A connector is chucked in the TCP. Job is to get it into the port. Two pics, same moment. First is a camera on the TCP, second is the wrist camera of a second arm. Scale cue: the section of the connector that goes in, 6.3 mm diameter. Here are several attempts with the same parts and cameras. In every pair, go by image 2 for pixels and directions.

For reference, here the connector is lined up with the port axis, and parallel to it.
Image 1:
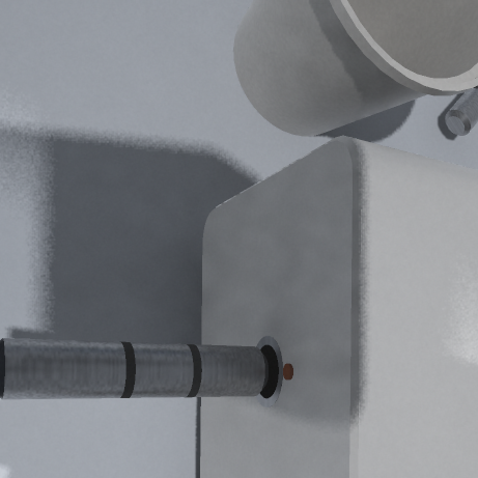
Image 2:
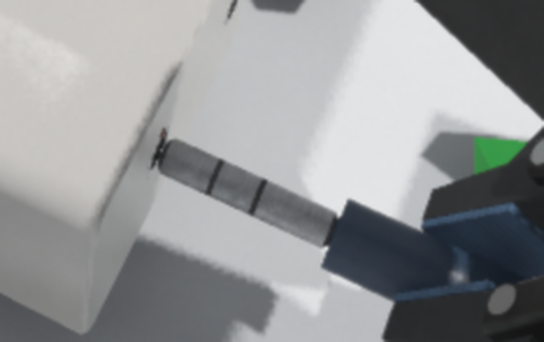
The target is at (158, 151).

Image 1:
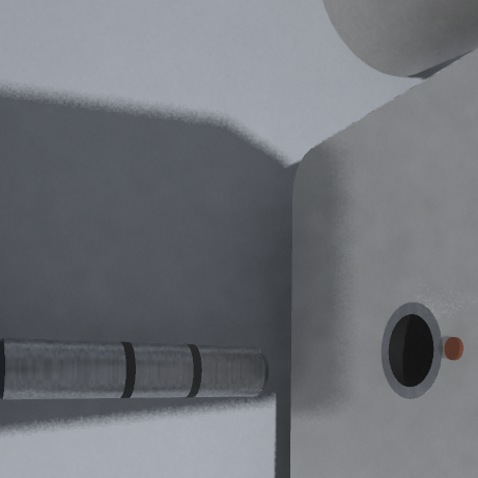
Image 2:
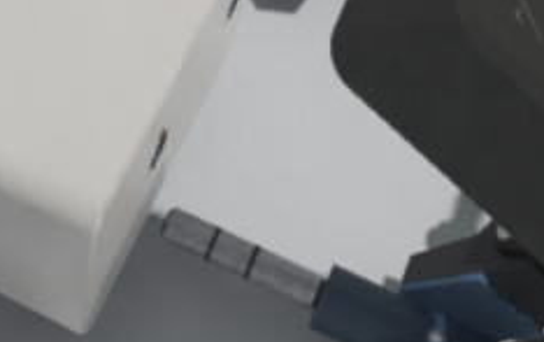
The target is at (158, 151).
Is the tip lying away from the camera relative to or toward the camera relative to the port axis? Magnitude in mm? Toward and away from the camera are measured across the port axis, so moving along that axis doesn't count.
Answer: Away, 24.7 mm

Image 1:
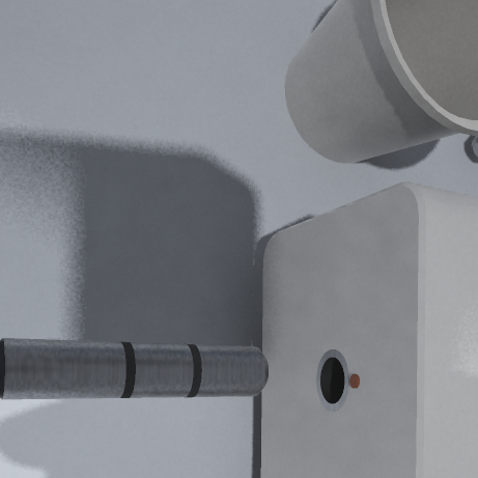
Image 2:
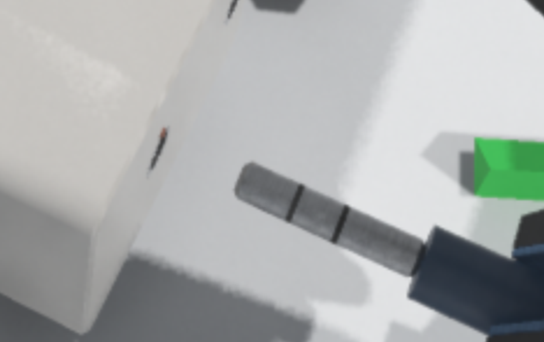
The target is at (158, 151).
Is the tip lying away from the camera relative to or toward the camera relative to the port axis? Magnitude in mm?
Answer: Toward, 5.5 mm

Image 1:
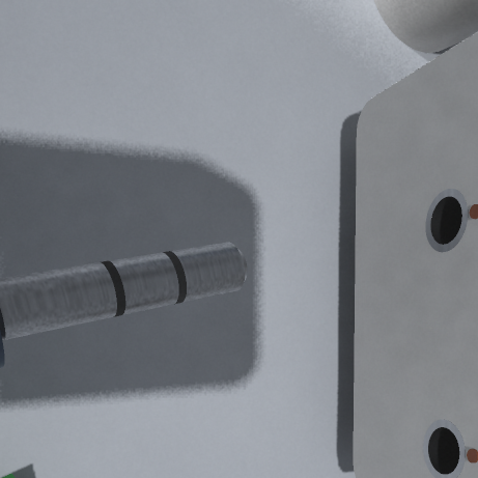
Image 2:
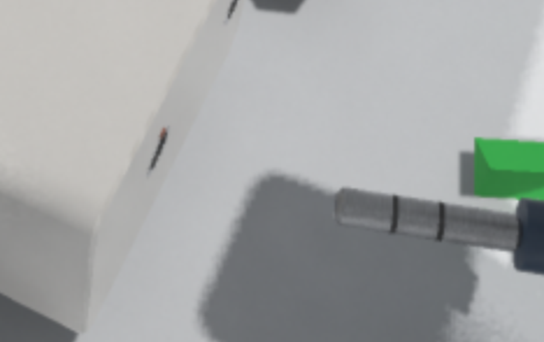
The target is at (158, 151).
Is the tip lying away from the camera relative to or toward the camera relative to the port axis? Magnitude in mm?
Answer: Away, 10.5 mm
